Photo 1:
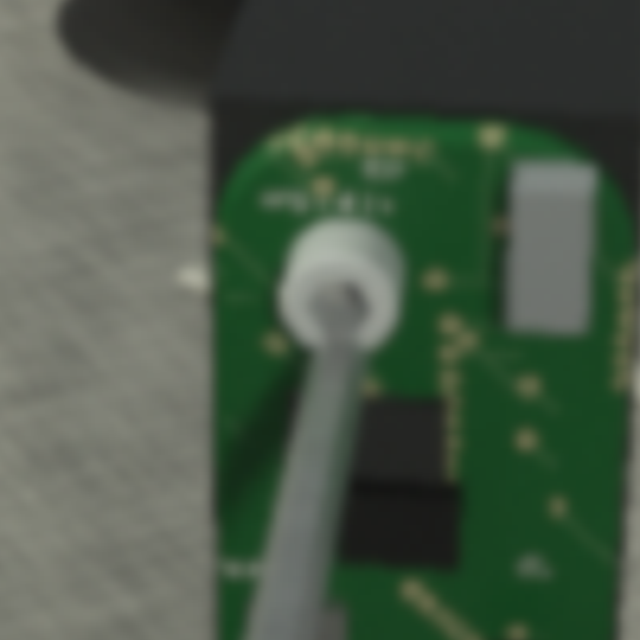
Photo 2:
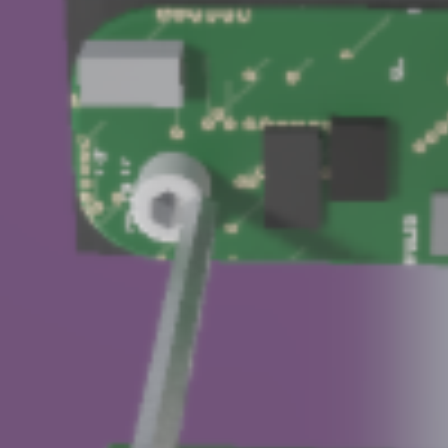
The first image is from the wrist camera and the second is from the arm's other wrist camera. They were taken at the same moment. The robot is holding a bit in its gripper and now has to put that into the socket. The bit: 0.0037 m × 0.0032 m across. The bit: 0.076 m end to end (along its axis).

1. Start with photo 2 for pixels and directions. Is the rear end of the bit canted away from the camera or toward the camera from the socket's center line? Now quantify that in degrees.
0°
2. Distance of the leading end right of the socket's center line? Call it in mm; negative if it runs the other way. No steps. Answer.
3.3
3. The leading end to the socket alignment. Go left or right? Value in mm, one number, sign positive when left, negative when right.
3.3
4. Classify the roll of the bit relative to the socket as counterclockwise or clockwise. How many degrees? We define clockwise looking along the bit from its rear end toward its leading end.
Unclear from this view: probably between 11° clockwise and 18° counterclockwise. A closer look or another angle would help.
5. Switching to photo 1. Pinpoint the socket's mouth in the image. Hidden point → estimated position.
x=338, y=307
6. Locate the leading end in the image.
x=341, y=354
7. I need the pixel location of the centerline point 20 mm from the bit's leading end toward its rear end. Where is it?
x=307, y=514
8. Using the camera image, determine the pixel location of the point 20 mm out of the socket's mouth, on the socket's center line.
x=303, y=463
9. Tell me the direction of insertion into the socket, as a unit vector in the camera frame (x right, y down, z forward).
[0.07, -0.31, 0.95]
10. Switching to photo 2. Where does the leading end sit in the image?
x=202, y=209
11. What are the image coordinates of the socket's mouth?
x=168, y=210
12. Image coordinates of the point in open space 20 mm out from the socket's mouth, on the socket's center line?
x=143, y=315
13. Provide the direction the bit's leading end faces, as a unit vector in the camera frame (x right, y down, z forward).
[0.07, -0.31, 0.95]
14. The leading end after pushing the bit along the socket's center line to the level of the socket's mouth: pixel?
x=202, y=208
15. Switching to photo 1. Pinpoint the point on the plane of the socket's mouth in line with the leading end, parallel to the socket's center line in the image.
x=341, y=353
